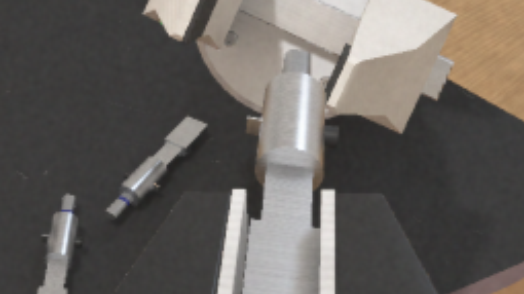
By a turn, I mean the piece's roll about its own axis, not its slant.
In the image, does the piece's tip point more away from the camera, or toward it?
away

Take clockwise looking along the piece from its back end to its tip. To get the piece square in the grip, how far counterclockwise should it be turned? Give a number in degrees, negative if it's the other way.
9.0
